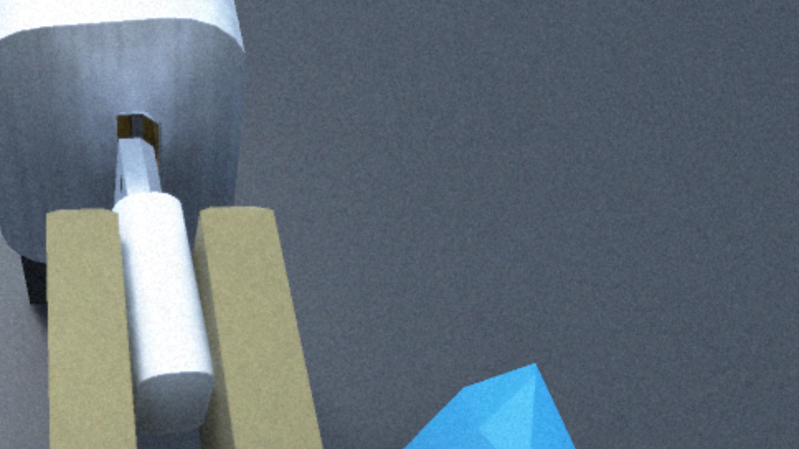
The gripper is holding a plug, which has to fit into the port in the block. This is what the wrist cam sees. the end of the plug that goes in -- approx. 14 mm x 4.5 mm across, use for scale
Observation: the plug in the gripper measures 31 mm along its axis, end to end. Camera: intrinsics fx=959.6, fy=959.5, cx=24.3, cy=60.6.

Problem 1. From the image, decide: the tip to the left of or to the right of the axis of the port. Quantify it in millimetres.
Left, 1 mm
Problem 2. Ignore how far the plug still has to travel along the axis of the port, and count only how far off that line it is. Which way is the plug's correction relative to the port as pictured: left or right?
Right
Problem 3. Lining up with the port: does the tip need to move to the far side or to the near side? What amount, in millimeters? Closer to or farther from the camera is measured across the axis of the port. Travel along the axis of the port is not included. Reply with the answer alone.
Near side, 2 mm
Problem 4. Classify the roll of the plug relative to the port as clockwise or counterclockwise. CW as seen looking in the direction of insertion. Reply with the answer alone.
Clockwise
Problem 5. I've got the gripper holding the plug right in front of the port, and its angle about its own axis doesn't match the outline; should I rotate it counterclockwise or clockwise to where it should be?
Rotate it 4° counterclockwise.
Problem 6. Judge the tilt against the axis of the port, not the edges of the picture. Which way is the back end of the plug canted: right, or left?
It's canted right.
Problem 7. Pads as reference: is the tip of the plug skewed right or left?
Left
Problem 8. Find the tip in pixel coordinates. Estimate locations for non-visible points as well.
[133, 169]
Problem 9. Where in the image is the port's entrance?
[138, 149]
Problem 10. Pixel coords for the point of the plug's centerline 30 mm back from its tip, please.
[170, 393]
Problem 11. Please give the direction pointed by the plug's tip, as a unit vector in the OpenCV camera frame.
[-0.06, -0.74, 0.67]
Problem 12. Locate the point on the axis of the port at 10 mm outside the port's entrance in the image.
[144, 214]
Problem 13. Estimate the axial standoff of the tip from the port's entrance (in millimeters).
2 mm
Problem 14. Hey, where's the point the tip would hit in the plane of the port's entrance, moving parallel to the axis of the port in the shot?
[132, 158]
